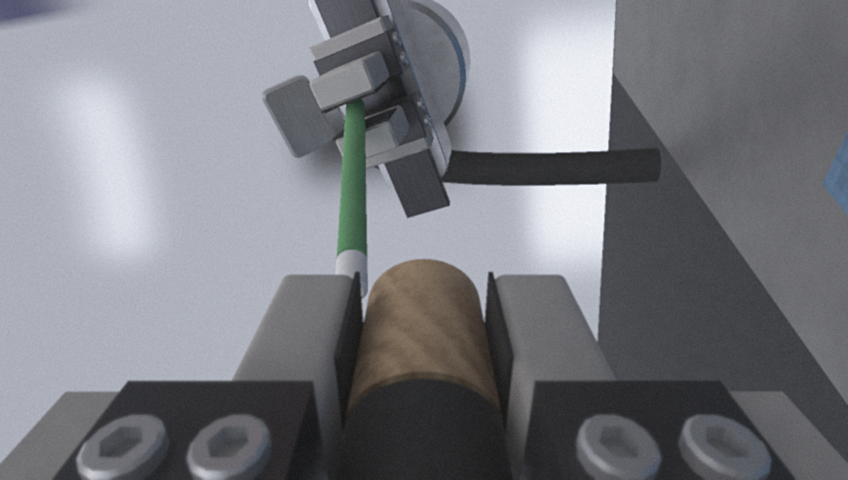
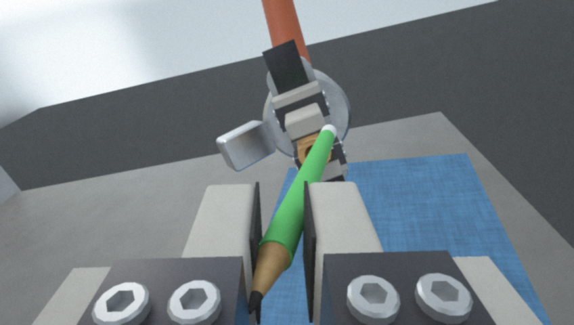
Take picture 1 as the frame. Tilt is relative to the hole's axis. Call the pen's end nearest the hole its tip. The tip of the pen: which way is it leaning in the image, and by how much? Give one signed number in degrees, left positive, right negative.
-8°
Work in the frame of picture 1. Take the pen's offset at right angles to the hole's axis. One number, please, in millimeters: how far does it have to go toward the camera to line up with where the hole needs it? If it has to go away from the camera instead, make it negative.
+14 mm
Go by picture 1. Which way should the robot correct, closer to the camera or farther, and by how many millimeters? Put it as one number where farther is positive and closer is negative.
-14 mm
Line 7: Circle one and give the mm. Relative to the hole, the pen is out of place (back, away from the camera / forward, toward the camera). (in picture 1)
Back, away from the camera, 14 mm
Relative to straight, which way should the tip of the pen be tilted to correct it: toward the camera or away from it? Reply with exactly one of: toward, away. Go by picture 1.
toward
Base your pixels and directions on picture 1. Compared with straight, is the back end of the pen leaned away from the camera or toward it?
Toward the camera
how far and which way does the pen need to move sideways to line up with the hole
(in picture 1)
14 mm right
